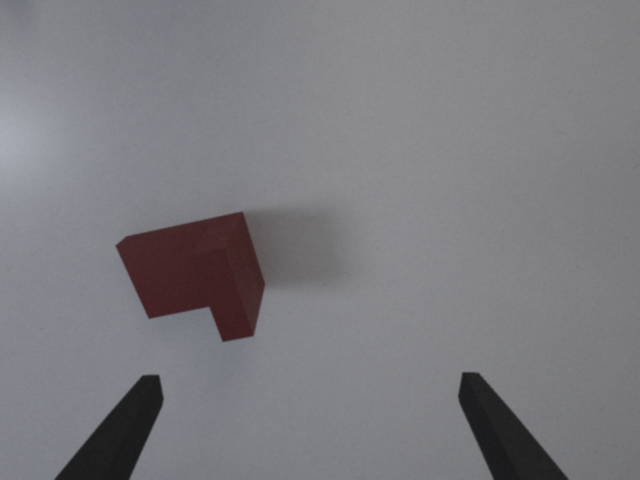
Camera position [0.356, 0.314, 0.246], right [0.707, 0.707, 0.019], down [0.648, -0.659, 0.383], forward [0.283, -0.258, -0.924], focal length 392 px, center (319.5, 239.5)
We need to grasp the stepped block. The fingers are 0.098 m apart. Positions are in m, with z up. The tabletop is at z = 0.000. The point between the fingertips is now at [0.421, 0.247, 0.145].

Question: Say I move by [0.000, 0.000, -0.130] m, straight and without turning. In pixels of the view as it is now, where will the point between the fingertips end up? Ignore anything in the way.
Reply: [311, 237]

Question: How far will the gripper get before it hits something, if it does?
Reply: About 0.085 m

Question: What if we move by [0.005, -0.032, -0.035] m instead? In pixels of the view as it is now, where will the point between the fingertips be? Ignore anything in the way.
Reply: [268, 375]

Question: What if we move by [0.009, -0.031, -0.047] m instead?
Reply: [280, 359]

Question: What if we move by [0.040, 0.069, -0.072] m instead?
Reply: [472, 241]

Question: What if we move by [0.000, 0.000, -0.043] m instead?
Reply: [312, 312]

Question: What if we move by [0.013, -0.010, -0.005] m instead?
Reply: [318, 410]

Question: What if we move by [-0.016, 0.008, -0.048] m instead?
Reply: [297, 272]

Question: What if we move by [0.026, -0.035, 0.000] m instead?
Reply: [296, 477]
